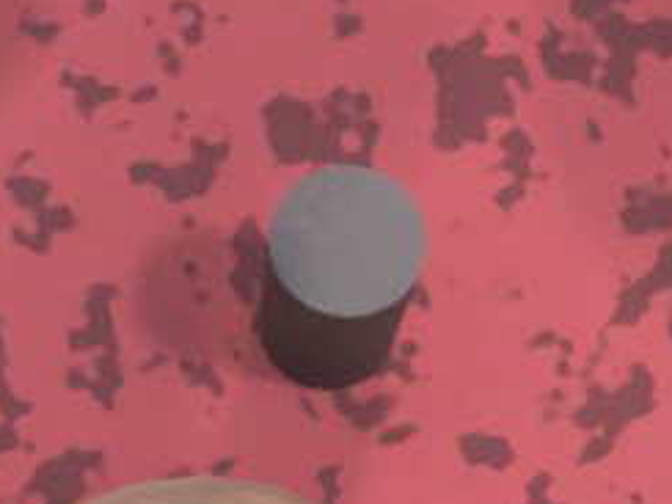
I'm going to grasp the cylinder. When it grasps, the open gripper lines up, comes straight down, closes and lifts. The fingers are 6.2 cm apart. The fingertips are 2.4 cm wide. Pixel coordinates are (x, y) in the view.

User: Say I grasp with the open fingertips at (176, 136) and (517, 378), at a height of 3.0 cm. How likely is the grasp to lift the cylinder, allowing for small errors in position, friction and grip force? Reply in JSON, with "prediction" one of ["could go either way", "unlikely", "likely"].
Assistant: {"prediction": "likely"}
